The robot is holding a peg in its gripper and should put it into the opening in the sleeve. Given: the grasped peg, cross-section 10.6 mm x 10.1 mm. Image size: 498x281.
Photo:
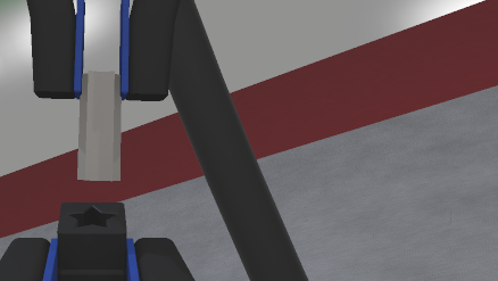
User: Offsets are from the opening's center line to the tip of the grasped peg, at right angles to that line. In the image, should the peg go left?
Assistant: Yes

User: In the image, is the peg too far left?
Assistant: No

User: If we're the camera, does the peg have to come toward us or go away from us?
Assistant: toward us

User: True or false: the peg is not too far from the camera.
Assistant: False

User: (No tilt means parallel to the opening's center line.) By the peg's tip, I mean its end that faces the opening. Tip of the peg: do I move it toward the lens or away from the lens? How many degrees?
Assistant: Away from the lens, 20°

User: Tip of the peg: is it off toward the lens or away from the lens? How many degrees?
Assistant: Toward the lens, 20°

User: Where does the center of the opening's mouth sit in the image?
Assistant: [92, 217]

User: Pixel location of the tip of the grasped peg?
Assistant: [98, 180]

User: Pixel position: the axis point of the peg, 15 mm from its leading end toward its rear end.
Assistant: [100, 118]

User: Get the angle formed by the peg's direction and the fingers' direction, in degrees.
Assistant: 0

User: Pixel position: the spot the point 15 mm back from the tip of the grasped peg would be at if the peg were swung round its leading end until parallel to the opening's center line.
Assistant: [98, 120]

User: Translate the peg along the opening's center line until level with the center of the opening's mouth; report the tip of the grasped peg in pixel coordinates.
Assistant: [98, 208]
